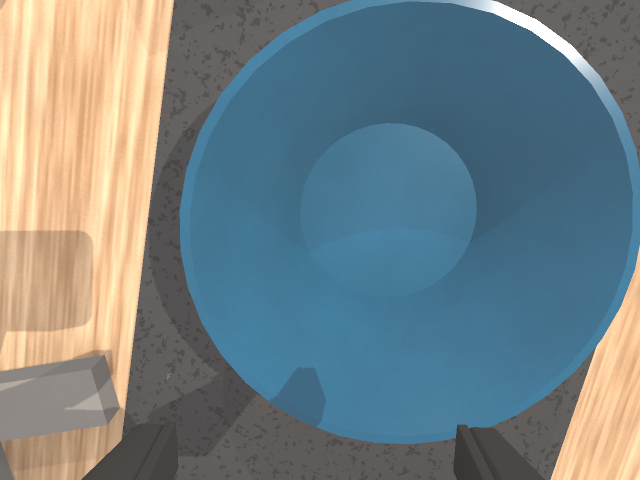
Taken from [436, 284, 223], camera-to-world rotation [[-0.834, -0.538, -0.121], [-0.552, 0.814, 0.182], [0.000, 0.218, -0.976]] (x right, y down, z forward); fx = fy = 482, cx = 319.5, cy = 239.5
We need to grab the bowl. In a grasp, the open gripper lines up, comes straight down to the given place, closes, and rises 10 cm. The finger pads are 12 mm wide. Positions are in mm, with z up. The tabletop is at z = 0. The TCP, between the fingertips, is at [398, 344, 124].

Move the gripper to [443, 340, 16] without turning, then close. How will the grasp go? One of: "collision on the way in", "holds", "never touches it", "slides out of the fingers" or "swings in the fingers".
swings in the fingers
